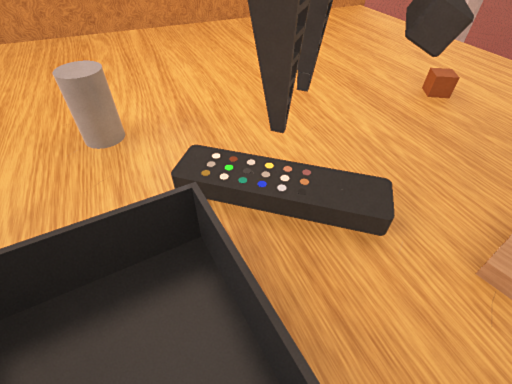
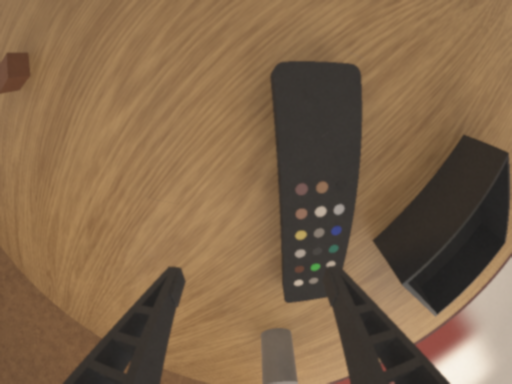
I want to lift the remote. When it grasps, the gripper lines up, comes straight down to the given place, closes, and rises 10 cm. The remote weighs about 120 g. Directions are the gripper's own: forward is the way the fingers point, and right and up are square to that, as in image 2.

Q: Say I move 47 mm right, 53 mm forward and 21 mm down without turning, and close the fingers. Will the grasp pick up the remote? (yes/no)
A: yes

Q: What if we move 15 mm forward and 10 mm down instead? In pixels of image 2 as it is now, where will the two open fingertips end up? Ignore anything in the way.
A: (194, 267) and (313, 266)

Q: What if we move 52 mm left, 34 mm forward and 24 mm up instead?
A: (115, 195) and (216, 196)

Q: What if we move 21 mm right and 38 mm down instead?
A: (233, 317) and (342, 310)

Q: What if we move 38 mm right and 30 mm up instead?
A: (268, 222) and (409, 216)
